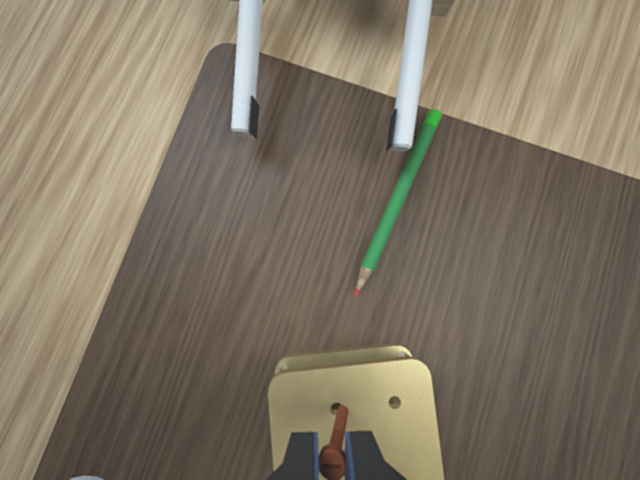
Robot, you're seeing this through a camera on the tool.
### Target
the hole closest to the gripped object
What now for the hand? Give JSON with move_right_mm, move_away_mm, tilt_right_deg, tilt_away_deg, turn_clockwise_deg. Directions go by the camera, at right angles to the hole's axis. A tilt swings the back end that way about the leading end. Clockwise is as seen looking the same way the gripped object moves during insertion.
{"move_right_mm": -2.8, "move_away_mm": 0.3, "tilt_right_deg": 12, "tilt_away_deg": 3, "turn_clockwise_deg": 0}

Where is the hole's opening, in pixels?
(336, 409)

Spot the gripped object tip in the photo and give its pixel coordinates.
(343, 410)

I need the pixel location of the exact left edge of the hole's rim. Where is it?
(330, 410)

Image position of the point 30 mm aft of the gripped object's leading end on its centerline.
(333, 453)

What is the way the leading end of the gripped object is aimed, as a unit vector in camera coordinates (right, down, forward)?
[0.20, 0.10, 0.98]

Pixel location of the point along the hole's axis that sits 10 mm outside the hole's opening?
(338, 421)

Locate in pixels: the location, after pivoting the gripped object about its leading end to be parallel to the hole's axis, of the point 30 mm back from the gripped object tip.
(353, 456)

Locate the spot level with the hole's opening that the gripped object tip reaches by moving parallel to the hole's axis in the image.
(342, 407)

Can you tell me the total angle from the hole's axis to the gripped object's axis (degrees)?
13 deg
